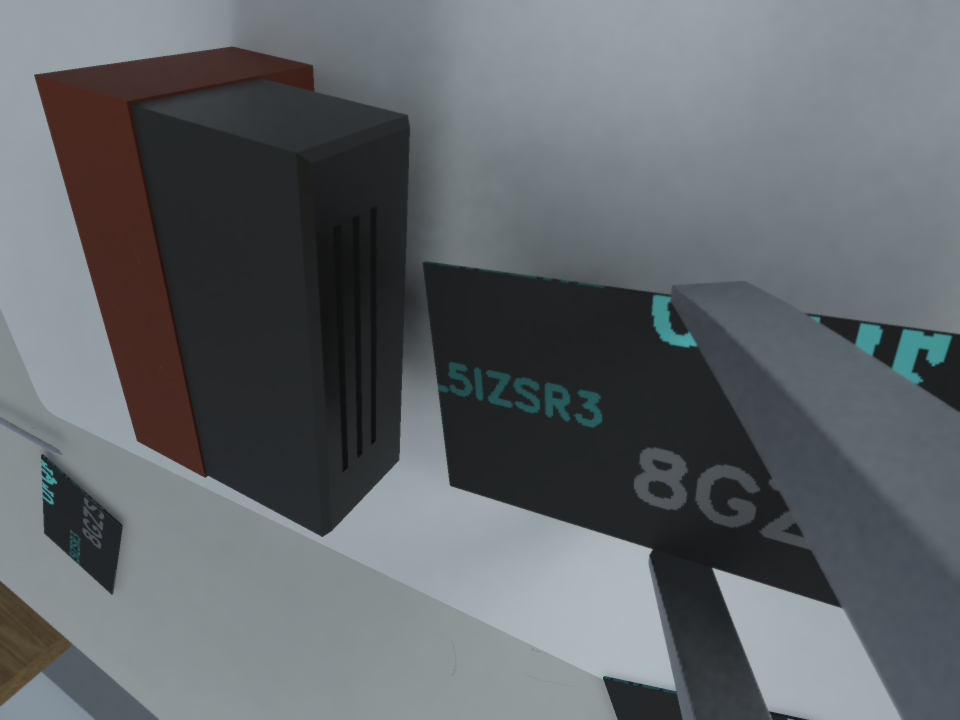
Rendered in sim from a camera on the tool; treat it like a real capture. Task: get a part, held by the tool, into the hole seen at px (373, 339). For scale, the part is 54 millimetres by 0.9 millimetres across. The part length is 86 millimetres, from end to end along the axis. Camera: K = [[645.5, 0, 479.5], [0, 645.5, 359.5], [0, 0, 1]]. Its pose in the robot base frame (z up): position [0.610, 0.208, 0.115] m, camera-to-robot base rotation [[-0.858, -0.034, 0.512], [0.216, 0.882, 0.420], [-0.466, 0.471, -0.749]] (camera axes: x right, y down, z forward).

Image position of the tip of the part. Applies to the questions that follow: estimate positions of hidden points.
(438, 384)

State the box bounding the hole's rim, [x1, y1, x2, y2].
[370, 208, 376, 443]

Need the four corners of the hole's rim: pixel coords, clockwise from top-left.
(370, 211), (376, 208), (376, 439), (371, 443)

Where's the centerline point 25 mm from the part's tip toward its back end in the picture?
(550, 410)

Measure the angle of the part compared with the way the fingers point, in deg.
62 deg

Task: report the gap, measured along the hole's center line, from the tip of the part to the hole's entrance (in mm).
12 mm

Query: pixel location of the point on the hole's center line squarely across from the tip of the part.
(424, 359)

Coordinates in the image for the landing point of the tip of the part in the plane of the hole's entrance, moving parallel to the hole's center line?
(390, 365)

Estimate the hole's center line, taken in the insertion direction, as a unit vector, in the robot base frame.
[0.94, -0.35, 0.00]

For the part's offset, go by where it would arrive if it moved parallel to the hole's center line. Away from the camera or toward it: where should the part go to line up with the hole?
Toward it

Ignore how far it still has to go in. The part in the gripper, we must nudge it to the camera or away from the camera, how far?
To the camera, 11 mm.

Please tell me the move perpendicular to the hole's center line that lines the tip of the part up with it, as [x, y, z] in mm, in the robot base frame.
[-3.4, -9.2, 6.2]

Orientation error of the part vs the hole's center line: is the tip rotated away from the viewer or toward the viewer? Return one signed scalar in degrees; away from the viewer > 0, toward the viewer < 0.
7

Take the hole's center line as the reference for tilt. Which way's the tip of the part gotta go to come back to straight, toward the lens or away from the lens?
Toward

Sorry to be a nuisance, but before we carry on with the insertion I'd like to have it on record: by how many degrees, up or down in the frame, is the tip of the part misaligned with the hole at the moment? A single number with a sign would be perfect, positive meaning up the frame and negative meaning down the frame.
-8°

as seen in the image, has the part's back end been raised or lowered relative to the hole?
it's been raised.

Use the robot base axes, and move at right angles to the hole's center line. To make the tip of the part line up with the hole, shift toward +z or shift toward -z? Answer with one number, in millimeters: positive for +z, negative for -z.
6

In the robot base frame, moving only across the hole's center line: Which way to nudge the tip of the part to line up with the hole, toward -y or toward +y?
-y

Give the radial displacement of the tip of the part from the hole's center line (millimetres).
12 mm

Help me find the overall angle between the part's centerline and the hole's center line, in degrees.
11 deg
